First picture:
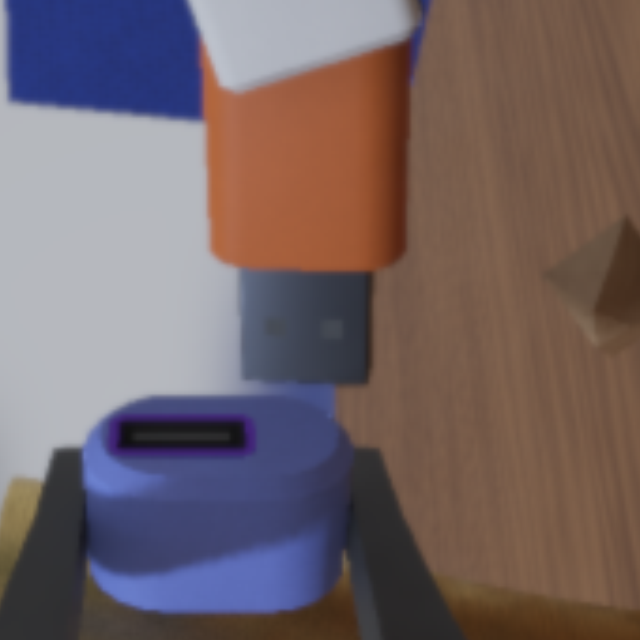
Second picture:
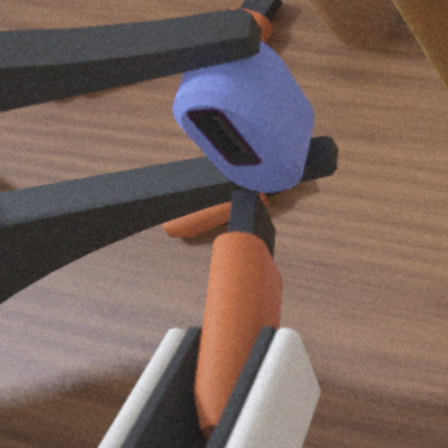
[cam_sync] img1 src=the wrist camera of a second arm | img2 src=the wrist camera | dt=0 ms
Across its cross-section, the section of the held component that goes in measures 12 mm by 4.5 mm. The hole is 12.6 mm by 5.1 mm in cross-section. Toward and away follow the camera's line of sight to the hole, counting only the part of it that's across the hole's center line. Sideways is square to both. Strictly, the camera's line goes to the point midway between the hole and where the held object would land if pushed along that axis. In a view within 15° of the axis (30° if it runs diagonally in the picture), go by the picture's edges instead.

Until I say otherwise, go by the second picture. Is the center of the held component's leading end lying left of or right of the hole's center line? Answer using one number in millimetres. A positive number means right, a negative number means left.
8
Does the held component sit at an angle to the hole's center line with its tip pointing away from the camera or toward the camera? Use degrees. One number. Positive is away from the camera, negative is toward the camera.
8
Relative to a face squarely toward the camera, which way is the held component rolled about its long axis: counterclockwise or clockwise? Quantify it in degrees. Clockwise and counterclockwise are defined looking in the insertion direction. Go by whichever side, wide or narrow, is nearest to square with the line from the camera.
21° counterclockwise
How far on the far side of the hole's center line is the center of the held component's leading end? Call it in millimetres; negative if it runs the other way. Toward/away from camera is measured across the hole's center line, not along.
9
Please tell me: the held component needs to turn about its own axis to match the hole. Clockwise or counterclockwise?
counterclockwise
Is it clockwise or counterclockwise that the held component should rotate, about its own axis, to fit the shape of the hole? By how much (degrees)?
13° counterclockwise
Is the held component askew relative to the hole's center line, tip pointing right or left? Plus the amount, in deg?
6° left
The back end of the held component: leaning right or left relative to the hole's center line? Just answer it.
right
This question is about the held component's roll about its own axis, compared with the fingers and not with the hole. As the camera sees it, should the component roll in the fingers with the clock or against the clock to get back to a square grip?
against the clock
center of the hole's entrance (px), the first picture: [181, 435]
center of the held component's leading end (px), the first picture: [307, 374]
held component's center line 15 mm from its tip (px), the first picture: [306, 223]
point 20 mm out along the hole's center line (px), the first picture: [181, 255]
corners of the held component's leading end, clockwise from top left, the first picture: [249, 362], [372, 368], [367, 387], [241, 381]
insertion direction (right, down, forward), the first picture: [0.00, 0.80, 0.60]
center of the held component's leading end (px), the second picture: [255, 210]
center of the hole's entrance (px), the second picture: [225, 138]
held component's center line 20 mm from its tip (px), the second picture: [246, 296]
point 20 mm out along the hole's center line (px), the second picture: [199, 230]
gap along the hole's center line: 7 mm
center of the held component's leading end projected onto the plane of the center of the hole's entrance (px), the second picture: [262, 181]
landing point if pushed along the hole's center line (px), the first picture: [303, 434]
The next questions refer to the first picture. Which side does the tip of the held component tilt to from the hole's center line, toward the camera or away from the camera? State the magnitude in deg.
10° toward
